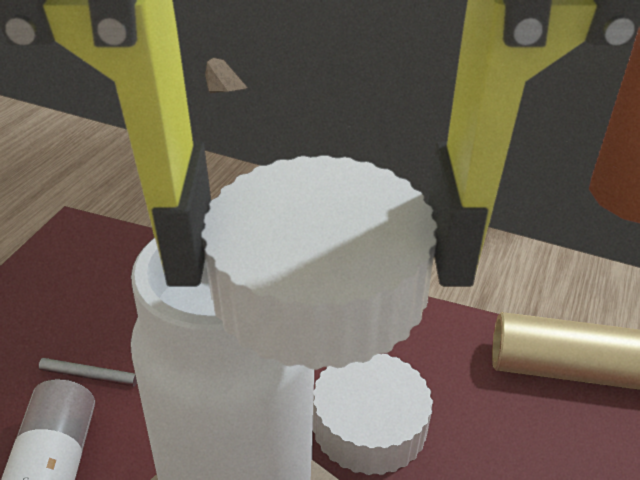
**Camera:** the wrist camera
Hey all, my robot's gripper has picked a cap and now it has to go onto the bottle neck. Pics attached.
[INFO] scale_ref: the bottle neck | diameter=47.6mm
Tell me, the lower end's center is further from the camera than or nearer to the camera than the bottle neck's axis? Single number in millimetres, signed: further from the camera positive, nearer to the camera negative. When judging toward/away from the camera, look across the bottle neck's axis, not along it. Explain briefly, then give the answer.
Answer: Lower end at (319, 283), bottle neck at (218, 265)
Gap along the axis ≈ 11.5 mm
Pushed straight on, it lands at (318, 316)
Its miss has a component of 54.4 px nearer to the camera
Scale that way ≈ 2.55 px/mm
Offset = 54.4 / 2.55 = 21.3 mm
=> -21.3
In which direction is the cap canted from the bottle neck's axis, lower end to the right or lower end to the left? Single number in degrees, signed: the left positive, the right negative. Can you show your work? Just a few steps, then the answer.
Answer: Lower end at (319, 283)
20 mm back along its center line: (319, 221)
If it were straight, that would be at (321, 219)
The difference has a component of 2.5 px to the left
At about 4.33 px/mm, that's 2.5 / 4.33 = 0.6 mm
Its tail end leans asin(0.6 / 20) = 2° that way, so its lower end points to the right
=> -2
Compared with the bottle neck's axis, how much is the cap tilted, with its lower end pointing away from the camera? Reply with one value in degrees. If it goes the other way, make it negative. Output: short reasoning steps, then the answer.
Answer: Lower end at (319, 283)
20 mm back along its center line: (319, 221)
If it were straight, that would be at (321, 219)
The difference has a component of 1.5 px nearer to the camera
At about 2.67 px/mm, that's 1.5 / 2.67 = 0.6 mm
Its tail end leans asin(0.6 / 20) = 2° that way, so its lower end points further from the camera
=> +2
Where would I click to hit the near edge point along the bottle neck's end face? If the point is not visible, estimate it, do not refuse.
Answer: (215, 324)
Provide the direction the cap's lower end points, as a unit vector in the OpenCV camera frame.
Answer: [0.00, 0.76, 0.65]
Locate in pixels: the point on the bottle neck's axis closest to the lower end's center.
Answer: (215, 233)
